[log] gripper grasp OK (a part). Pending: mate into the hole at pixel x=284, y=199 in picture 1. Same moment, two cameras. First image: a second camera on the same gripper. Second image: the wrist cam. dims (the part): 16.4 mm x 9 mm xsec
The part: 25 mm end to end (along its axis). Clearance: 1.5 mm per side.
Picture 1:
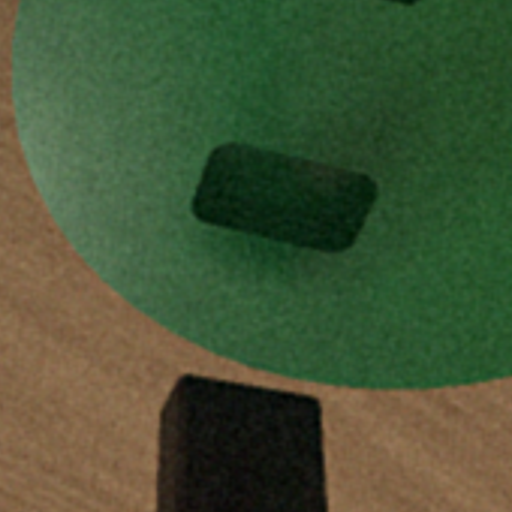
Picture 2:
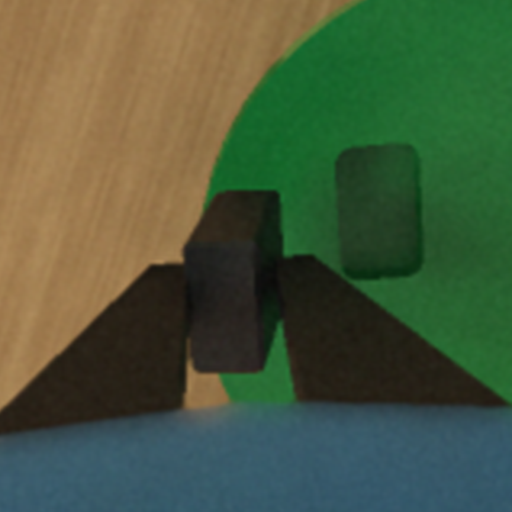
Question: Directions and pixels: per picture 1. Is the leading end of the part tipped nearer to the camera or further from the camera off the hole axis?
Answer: nearer
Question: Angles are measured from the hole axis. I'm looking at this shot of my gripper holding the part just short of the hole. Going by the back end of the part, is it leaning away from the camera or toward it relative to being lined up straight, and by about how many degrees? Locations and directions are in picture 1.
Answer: Away from the camera, 10°
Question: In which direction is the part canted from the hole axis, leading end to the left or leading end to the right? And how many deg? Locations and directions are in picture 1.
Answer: left, 1 degree
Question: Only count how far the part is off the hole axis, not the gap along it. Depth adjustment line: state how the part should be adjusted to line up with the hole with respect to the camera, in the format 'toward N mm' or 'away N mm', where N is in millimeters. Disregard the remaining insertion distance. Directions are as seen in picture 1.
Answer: toward 18.1 mm
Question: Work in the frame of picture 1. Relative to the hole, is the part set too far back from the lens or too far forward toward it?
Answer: Too far back from the lens, 18.1 mm.
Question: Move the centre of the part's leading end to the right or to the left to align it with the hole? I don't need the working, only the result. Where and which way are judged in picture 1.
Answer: right
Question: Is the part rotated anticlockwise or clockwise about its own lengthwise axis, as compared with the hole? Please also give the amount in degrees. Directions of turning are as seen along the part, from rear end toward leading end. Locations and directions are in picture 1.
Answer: clockwise, 1 degree
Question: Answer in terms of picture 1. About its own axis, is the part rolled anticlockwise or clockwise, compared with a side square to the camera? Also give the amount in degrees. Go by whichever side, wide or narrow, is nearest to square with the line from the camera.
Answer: clockwise, 19 degrees
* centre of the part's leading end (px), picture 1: (239, 402)
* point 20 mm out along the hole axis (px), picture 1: (289, 328)
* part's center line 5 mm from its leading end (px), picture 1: (240, 443)
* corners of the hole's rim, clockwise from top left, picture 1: (215, 136), (385, 178), (348, 257), (185, 219)
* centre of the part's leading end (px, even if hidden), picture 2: (250, 248)
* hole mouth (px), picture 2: (379, 212)
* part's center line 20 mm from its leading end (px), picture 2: (229, 297)
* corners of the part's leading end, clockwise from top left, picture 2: (218, 194), (276, 192), (281, 301), (225, 302)
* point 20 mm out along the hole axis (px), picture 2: (398, 243)
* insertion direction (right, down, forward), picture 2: [0.01, -0.29, 0.96]
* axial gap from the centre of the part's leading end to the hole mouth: 13.1 mm
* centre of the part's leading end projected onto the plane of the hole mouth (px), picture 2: (248, 228)
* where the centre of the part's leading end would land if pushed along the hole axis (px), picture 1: (240, 318)
